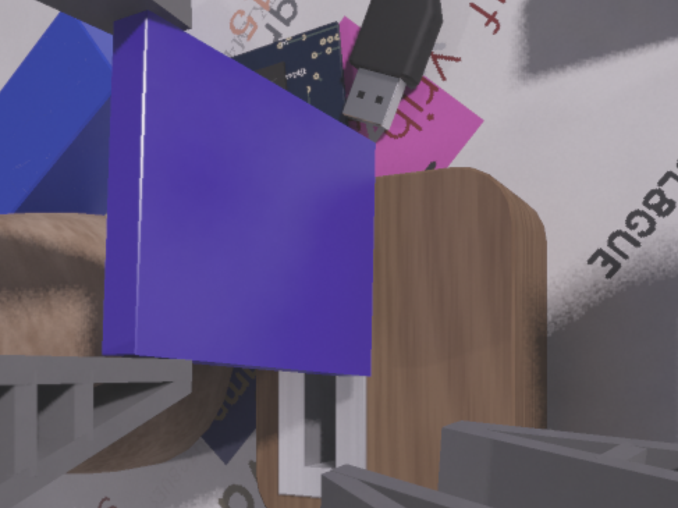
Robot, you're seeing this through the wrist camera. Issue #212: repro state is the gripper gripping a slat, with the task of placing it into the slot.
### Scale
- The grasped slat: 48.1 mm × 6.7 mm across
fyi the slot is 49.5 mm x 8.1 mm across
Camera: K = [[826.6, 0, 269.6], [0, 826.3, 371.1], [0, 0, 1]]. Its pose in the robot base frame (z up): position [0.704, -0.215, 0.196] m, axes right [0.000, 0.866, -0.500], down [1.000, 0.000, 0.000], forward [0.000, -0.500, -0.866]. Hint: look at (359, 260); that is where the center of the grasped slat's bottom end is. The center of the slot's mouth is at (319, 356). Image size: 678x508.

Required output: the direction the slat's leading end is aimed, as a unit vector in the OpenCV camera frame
[0.57, 0.05, 0.82]
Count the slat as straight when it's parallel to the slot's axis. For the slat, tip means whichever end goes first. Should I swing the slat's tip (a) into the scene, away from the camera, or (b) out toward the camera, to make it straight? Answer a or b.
a
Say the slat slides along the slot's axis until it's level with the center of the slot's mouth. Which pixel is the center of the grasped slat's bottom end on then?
(371, 264)
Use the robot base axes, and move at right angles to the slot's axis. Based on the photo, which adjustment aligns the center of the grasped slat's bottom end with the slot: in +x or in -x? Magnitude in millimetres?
19.6 mm +x
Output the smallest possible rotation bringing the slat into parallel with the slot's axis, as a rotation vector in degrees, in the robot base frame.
[-5, 3, 0]
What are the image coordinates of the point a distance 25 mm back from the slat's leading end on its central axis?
(293, 238)
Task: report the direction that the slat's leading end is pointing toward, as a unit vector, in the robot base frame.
[0.05, 0.09, -1.00]
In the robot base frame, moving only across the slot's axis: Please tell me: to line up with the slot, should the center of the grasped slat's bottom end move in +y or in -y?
-y
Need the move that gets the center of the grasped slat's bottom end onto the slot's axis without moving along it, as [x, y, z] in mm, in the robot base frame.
[19.6, -12.4, 0.0]
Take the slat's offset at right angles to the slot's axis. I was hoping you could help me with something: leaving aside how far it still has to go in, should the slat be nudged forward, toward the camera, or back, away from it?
back
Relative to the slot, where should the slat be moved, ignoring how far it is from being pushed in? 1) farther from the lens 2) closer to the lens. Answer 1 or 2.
1
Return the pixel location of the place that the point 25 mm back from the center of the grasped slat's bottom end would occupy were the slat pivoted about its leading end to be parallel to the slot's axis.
(303, 244)
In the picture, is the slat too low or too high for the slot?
It's too high in the picture.
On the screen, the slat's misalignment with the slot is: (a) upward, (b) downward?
(a) upward
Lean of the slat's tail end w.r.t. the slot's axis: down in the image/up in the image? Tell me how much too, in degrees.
1.9 deg up
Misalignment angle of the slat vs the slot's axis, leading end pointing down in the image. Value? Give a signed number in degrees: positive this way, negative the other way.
1.9
